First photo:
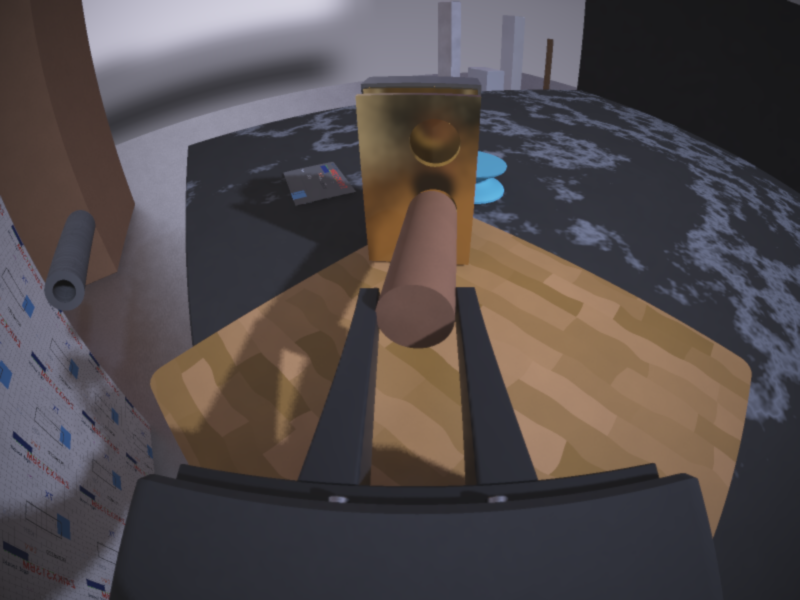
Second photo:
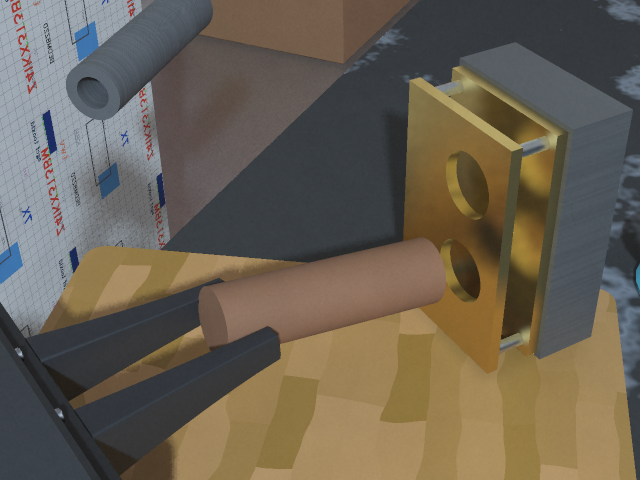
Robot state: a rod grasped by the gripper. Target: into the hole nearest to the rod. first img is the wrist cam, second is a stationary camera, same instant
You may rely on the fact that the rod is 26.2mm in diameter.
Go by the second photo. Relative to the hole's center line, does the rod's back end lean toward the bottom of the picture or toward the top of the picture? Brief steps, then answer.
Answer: Tip at (426, 270)
50 mm back along its center line: (313, 298)
If it were straight, that would be at (314, 312)
The difference has a component of 13.8 px toward the top of the picture
At about 2.73 px/mm, that's 13.8 / 2.73 = 5.1 mm
Its back end leans asin(5.1 / 50) = 6° that way, so its tip points toward the bottom of the picture
So: Up
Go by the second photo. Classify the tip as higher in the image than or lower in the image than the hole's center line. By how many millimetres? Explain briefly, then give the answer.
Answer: Tip at (426, 270), hole at (459, 271)
Gap along the axis ≈ 16.1 mm
Pushed straight in, it lands at (460, 257)
Its miss has a component of 12.4 px toward the top of the picture
Scale that way ≈ 2.53 px/mm
Offset = 12.4 / 2.53 = 4.9 mm
So: Higher, 4.9 mm
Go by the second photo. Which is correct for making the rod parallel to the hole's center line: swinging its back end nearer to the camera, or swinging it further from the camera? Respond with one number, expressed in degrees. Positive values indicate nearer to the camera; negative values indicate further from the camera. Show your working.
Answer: Tip at (426, 270)
50 mm back along its center line: (313, 298)
If it were straight, that would be at (314, 312)
The difference has a component of 3.1 px nearer to the camera
At about 1.01 px/mm, that's 3.1 / 1.01 = 3.1 mm
Its back end leans asin(3.1 / 50) = 4° that way, so its tip points further from the camera
So: -4
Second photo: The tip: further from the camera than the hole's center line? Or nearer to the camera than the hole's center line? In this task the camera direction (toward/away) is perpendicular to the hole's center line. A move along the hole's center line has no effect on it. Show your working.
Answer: The second photo: tip at (426, 270), hole at (459, 271)
The first photo: tip at (432, 214), hole at (433, 210)
Let g be the gap along the axis, d the offset away from the second photo's camera, and s the offset downward in the second photo
s ≈ -4.9 mm
In the second photo it looks 11.9 mm out along the axis: 0.87 g + 0.5 d = 11.9
In the first photo it looks -0.7 mm across the axis (right is positive): -0.69 d + 0.72 s = -0.7
Solving: g = 16.0 mm, d = -4.1 mm
So: Nearer
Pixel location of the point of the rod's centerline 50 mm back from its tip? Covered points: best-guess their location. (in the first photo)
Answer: (424, 259)
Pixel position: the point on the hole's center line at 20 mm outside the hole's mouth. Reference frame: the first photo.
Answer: (432, 228)
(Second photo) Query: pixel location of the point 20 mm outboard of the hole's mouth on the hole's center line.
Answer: (418, 287)
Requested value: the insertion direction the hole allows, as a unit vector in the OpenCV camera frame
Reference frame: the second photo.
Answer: [0.87, -0.30, 0.40]
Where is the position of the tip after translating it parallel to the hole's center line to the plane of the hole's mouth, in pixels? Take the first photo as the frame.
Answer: (433, 200)
